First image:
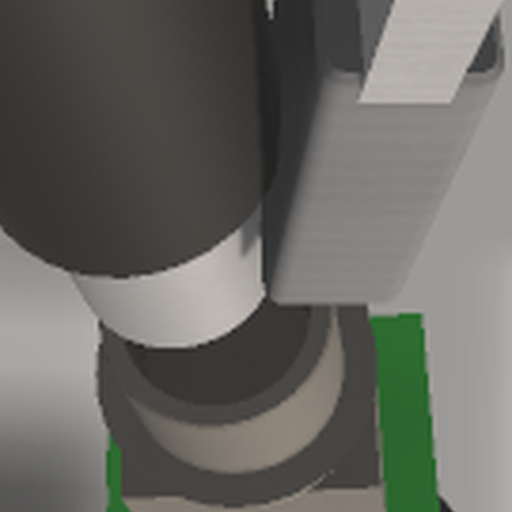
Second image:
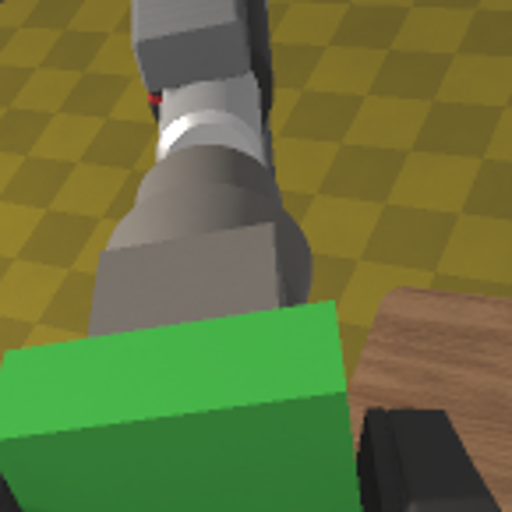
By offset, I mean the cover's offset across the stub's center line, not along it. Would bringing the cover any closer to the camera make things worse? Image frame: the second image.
Yes
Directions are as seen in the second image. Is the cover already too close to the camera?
Yes
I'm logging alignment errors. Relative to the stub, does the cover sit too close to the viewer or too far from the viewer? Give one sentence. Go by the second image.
It sits too close to the viewer.
